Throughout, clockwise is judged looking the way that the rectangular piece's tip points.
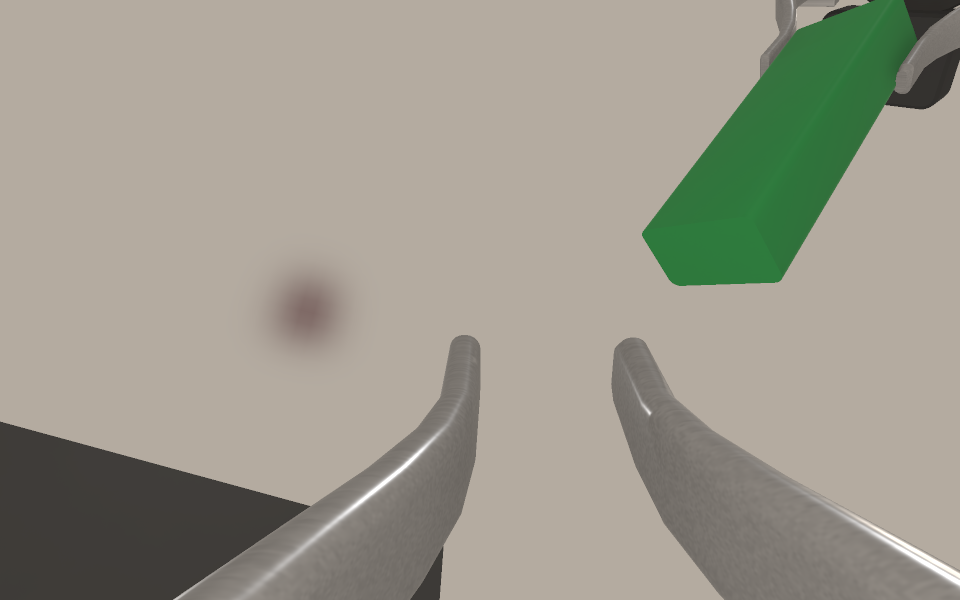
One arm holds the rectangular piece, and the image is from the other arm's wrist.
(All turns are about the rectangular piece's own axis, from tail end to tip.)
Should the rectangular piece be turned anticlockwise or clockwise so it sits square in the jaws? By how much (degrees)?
Anticlockwise, 24 degrees
